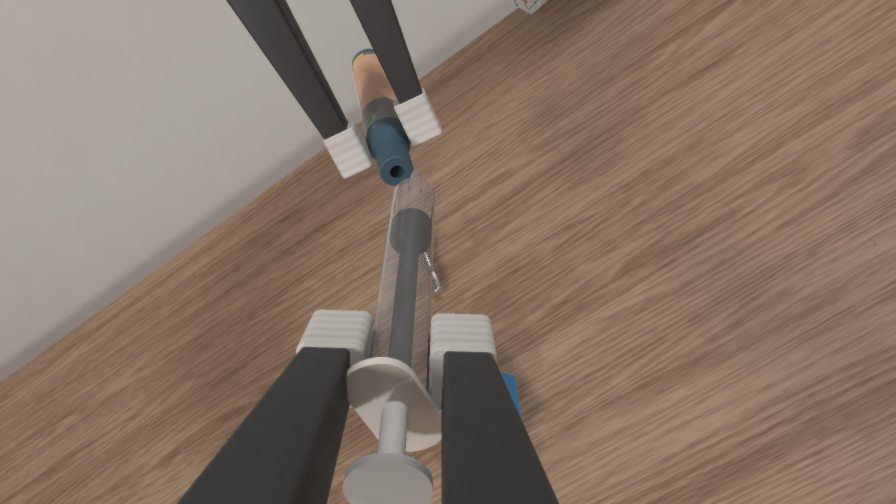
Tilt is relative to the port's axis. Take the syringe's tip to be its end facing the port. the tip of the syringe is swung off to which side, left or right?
right
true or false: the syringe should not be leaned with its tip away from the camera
true
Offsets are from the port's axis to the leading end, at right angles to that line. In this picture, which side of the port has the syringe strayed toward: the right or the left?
It has strayed toward the right.
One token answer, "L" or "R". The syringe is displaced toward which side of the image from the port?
R
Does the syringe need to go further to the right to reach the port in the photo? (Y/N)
N
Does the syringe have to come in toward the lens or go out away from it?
out
